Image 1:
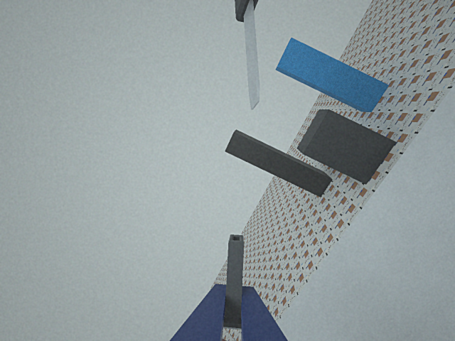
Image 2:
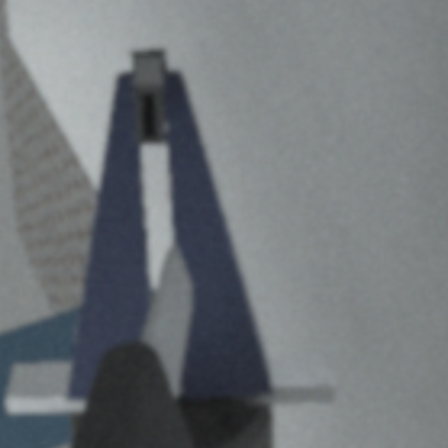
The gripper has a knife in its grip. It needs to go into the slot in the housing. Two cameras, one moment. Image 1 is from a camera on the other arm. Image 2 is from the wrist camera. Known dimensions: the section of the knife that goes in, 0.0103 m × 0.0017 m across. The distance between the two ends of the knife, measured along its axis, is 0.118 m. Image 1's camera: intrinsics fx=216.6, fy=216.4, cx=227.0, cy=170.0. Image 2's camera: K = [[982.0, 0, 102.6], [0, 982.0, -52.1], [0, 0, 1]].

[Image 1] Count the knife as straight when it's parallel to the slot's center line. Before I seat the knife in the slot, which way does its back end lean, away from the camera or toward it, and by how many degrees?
Away from the camera, by 4 degrees.
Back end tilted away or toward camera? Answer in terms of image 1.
away
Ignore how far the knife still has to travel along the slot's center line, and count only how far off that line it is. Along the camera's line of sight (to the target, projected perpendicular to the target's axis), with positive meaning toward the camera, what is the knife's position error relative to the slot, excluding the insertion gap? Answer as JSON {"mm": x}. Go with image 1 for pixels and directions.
{"mm": 11.3}
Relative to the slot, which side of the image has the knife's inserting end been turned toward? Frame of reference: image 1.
Right
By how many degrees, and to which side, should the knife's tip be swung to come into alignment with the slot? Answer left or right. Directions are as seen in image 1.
6 degrees, left
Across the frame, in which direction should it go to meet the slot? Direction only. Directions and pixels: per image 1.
left
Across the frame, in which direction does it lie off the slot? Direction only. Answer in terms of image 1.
right
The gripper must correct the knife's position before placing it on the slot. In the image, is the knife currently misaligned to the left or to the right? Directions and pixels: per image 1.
To the right
